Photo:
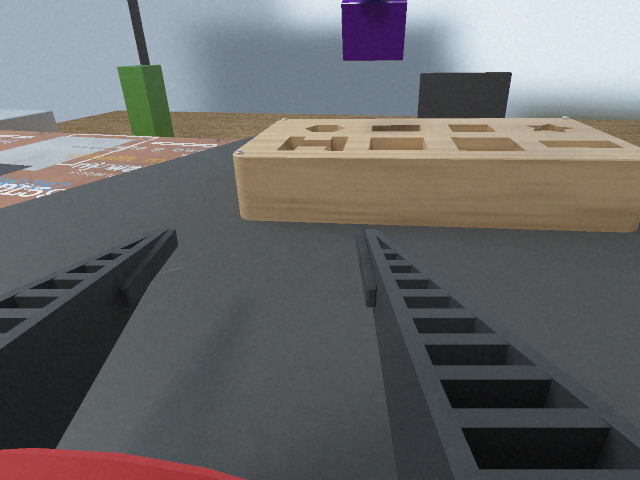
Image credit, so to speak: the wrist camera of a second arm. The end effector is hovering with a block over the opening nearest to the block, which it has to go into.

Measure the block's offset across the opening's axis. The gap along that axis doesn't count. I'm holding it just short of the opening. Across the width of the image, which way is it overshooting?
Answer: To the left.

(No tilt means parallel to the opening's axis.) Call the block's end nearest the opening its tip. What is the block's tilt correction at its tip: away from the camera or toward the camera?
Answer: The tip needs 22° toward the camera.

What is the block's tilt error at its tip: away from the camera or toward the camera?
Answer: The tip is off by 22° away from the camera.
